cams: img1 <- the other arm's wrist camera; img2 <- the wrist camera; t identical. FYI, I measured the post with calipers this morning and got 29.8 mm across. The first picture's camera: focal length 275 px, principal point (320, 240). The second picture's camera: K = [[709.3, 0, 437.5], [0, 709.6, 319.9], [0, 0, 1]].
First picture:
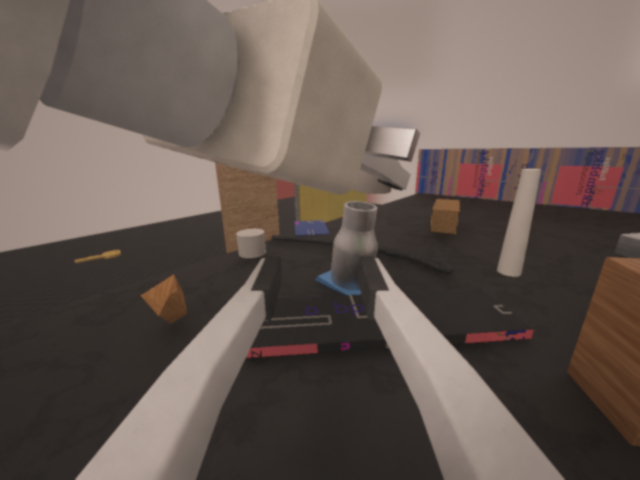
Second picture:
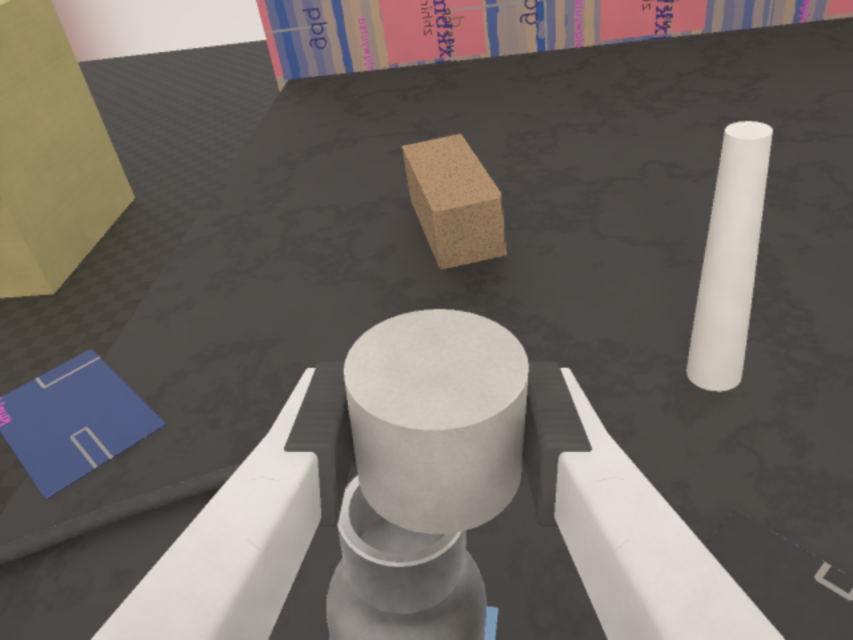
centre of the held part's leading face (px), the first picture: (370, 189)
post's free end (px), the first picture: (360, 205)
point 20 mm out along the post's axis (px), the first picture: (363, 183)
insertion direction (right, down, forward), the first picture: [-0.07, 0.91, 0.40]
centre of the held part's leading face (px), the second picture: (439, 466)
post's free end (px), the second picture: (402, 507)
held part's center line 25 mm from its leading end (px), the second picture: (436, 377)
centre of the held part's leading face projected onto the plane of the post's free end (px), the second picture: (439, 515)
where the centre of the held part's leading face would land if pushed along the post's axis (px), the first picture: (367, 208)
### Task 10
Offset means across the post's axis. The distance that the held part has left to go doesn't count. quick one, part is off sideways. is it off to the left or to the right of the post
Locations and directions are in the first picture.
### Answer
to the right
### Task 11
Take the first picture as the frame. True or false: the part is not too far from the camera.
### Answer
True
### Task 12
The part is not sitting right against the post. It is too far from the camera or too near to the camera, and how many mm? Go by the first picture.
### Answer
Too near to the camera, by 6 mm.
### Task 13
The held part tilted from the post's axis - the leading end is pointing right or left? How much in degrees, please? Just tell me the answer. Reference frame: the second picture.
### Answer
right, 1.4°
